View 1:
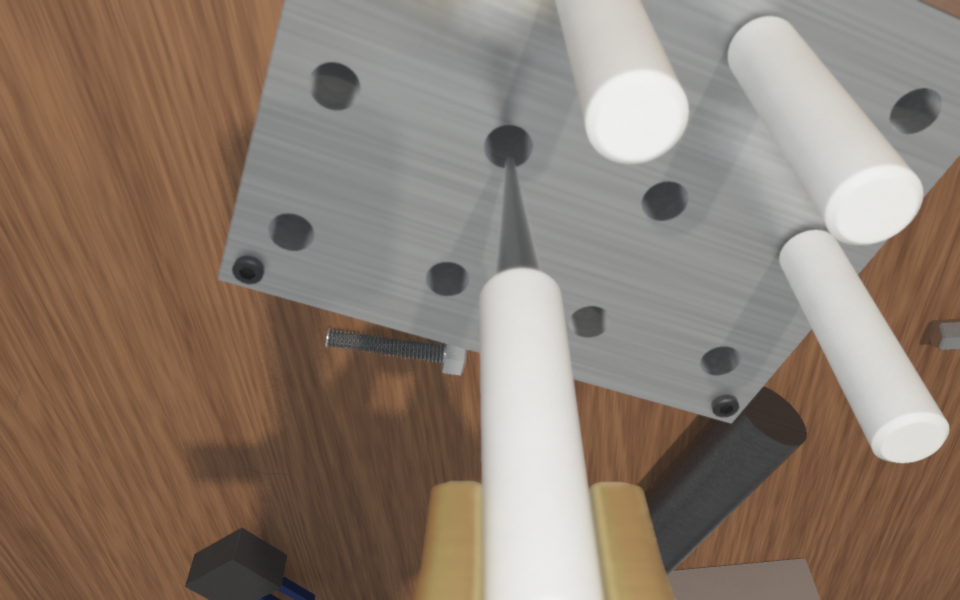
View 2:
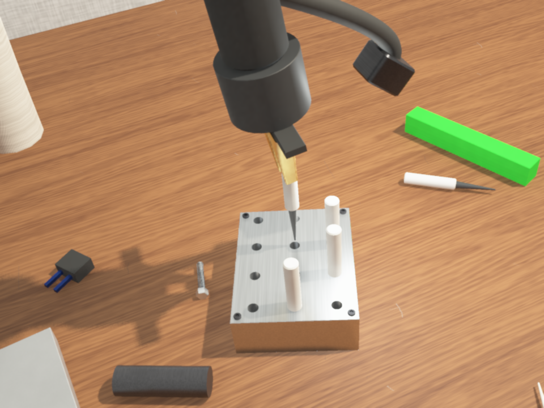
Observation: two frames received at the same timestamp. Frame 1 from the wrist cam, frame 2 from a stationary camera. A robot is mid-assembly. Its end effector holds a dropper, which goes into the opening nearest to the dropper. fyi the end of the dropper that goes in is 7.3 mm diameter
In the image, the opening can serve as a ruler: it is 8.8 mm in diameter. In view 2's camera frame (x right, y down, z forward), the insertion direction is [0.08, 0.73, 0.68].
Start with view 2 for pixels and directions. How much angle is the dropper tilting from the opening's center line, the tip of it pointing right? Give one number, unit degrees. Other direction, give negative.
0
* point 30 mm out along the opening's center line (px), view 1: [516, 243]
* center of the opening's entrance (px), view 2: [294, 245]
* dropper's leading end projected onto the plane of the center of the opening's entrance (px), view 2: [295, 245]
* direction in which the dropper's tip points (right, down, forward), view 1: [-0.01, -0.63, 0.78]
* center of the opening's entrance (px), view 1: [508, 147]
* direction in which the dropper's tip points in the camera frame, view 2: [0.08, 0.73, 0.67]
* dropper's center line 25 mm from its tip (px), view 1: [516, 244]
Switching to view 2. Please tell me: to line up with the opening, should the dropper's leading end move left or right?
left
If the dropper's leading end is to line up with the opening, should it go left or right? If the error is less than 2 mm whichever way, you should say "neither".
neither
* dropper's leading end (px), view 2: [295, 239]
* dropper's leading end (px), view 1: [509, 160]
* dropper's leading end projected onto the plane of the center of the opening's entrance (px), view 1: [508, 143]
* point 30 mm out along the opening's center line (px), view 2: [292, 219]
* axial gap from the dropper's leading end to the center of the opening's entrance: 6 mm
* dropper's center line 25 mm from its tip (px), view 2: [293, 218]
